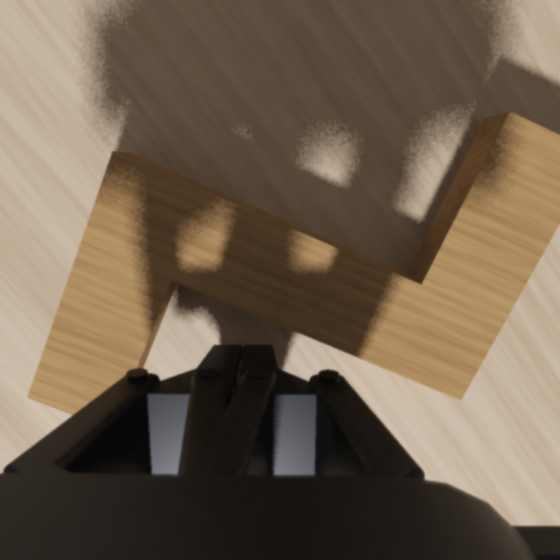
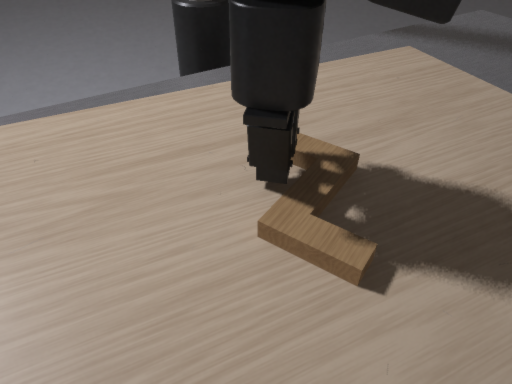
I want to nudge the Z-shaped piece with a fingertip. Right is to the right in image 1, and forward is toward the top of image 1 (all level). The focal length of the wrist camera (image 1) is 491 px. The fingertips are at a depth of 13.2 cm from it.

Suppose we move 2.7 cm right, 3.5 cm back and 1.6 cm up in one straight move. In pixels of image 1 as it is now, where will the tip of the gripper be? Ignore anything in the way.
[348, 538]

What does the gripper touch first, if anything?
Nothing
